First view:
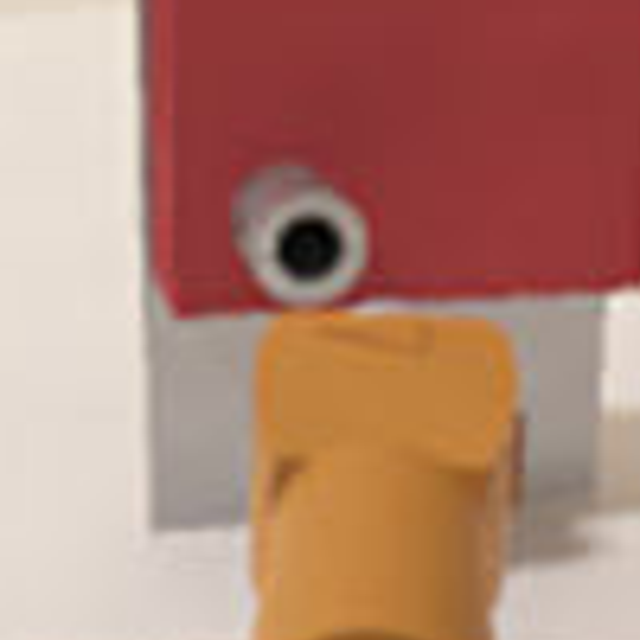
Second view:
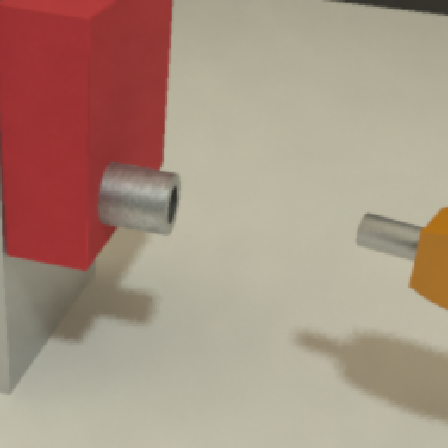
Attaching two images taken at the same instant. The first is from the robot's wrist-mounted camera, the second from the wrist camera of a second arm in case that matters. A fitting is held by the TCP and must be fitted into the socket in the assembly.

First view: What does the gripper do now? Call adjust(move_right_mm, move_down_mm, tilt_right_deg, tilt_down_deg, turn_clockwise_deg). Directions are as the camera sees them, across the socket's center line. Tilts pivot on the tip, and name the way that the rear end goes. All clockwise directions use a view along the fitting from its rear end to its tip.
adjust(1.6, 3.2, 15, 2, 0)
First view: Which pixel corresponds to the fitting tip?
(387, 334)
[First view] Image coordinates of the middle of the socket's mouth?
(309, 248)
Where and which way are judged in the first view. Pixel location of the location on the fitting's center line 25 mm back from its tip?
(384, 412)
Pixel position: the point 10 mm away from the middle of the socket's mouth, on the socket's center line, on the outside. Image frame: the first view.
(327, 270)
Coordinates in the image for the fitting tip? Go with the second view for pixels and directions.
(362, 229)
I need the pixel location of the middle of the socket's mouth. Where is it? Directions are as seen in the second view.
(172, 204)
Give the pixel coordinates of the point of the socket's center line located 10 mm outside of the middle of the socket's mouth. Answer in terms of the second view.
(213, 212)
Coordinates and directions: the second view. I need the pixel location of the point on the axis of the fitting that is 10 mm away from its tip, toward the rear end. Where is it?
(404, 240)
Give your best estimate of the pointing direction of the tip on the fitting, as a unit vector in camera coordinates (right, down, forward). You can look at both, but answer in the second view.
[-0.88, -0.32, 0.35]
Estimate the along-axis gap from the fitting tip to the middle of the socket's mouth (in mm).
45
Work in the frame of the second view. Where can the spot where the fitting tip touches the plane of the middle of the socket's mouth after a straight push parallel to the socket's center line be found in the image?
(171, 195)
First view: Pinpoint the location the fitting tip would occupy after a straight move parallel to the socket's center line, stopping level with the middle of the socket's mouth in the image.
(296, 225)
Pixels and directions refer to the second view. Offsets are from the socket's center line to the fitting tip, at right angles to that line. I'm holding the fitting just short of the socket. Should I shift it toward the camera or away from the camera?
I should shift it away from the camera.
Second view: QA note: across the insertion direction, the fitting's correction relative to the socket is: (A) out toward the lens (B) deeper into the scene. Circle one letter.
B
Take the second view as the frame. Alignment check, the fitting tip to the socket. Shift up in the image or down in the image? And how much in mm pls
2 mm down
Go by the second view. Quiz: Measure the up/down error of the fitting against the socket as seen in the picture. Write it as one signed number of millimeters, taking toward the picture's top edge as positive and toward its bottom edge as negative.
+2 mm
